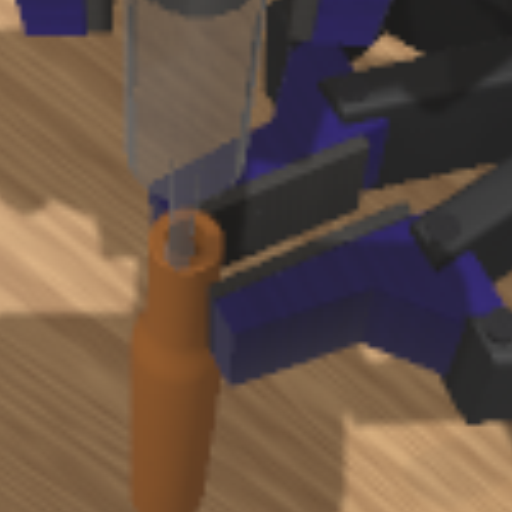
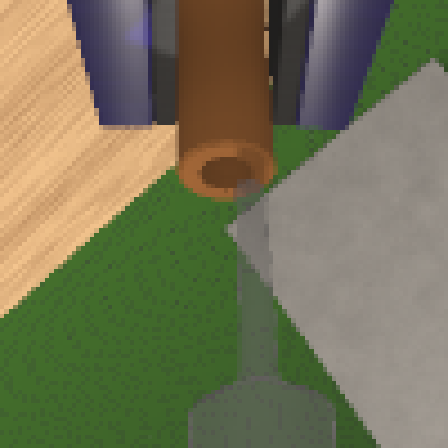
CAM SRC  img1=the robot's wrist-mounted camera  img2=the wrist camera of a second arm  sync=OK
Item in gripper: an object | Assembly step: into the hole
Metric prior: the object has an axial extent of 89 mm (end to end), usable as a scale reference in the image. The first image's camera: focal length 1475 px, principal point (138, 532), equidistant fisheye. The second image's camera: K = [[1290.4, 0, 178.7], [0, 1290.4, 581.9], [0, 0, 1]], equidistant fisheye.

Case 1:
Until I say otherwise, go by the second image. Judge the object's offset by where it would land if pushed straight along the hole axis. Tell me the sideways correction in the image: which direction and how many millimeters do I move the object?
Left, 2.2 mm

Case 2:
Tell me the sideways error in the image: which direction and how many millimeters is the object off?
Right, 2.2 mm

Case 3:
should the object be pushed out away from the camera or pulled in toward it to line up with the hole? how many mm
pulled in toward the camera, 2.4 mm

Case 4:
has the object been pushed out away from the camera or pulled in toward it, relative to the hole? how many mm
pushed out away from the camera, 2.4 mm

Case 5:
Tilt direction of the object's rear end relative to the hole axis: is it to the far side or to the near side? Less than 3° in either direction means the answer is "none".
none

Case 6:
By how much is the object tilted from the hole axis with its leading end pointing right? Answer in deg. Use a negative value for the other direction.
0

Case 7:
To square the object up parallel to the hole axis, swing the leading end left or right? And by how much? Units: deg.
0°
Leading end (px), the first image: (178, 260)
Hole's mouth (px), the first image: (186, 238)
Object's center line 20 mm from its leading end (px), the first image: (184, 176)
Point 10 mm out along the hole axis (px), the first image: (189, 198)
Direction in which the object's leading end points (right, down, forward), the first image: [-0.01, 0.30, 0.95]
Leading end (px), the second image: (250, 188)
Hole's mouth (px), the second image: (226, 173)
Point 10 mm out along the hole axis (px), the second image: (229, 259)
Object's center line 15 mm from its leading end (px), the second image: (256, 319)
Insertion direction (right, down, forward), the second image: [-0.01, -0.94, 0.33]
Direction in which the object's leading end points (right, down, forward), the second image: [-0.01, -0.94, 0.33]
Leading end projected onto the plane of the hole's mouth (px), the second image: (250, 187)
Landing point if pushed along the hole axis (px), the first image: (178, 260)
